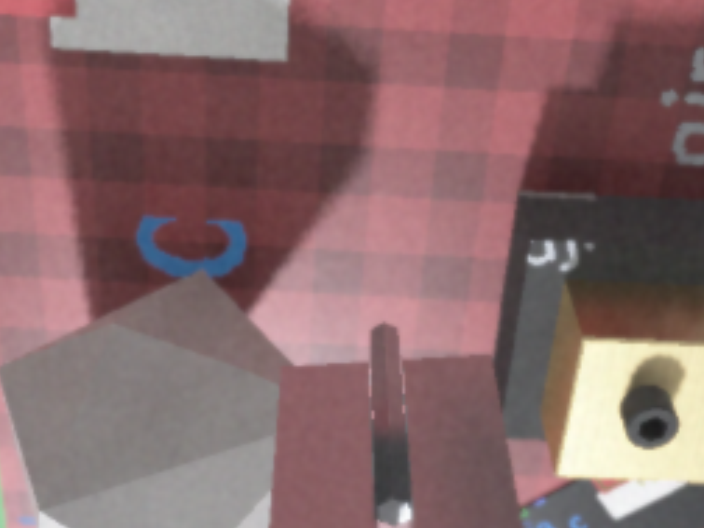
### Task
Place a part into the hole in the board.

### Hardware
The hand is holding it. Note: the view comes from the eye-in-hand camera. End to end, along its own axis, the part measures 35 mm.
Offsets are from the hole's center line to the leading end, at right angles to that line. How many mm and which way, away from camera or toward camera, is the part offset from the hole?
35.1 mm toward the camera.

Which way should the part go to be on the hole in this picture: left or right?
right

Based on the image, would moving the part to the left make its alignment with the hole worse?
Yes
